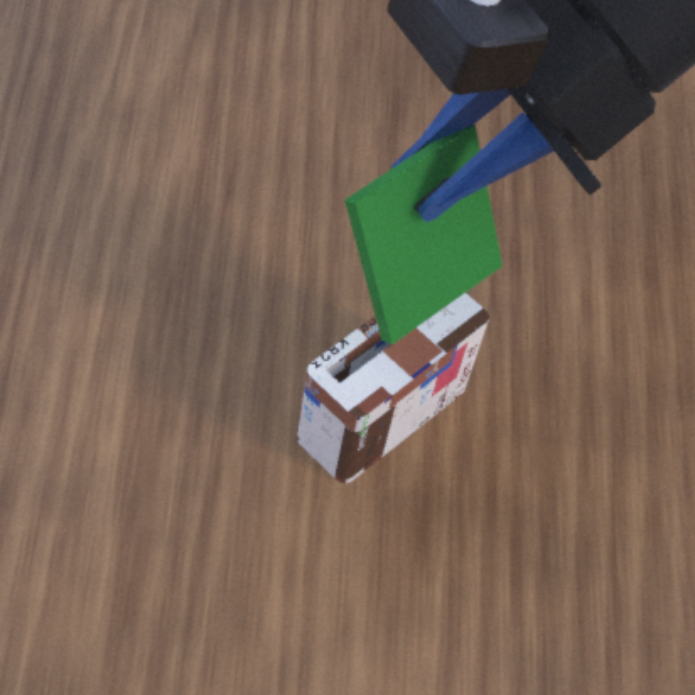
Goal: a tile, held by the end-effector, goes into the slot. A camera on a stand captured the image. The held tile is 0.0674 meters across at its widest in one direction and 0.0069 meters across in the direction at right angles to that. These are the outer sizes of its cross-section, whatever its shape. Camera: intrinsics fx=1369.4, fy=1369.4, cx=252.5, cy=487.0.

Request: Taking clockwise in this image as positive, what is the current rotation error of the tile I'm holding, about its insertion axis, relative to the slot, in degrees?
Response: +2°

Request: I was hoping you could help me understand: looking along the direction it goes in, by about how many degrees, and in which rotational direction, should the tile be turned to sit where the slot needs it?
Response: 2° counterclockwise

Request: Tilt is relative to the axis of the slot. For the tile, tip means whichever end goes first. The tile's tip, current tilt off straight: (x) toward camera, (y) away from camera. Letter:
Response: x

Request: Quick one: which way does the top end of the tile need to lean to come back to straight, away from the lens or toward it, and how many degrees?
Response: Toward the lens, 17°

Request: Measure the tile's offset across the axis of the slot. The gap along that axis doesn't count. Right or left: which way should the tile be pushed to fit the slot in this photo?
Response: It should be pushed to the left.

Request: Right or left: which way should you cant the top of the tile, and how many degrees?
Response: Right, 23 degrees

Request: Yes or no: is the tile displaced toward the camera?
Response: No

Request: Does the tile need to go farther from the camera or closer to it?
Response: Closer to the camera, by 13.1 mm.

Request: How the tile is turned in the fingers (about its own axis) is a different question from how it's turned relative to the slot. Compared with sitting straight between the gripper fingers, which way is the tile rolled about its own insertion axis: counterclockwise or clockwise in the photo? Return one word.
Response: counterclockwise
